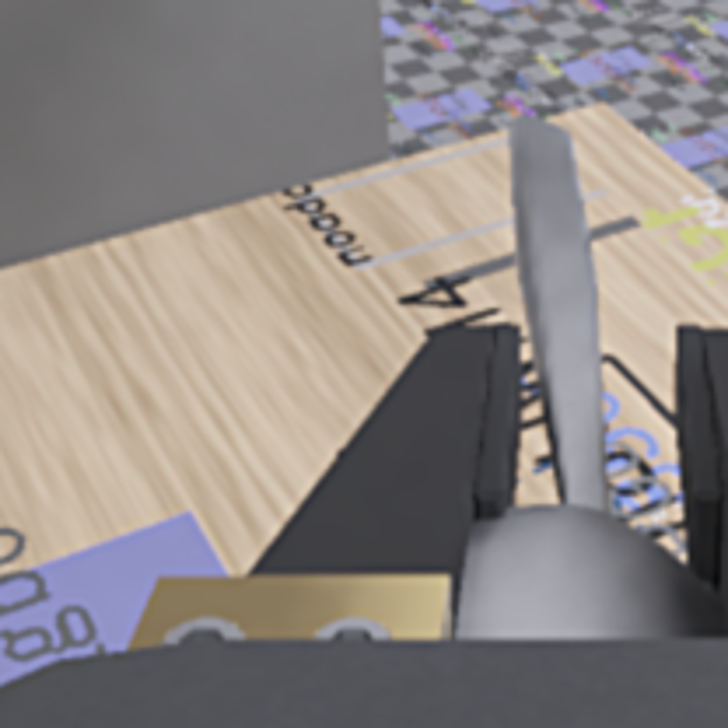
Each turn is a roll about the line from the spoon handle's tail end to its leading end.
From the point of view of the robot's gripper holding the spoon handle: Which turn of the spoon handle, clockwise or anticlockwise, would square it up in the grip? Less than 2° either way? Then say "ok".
anticlockwise
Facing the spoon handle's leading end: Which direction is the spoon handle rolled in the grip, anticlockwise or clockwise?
anticlockwise
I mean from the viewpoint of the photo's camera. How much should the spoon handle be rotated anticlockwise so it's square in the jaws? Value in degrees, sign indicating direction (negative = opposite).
19.5
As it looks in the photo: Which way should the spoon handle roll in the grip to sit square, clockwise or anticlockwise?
anticlockwise
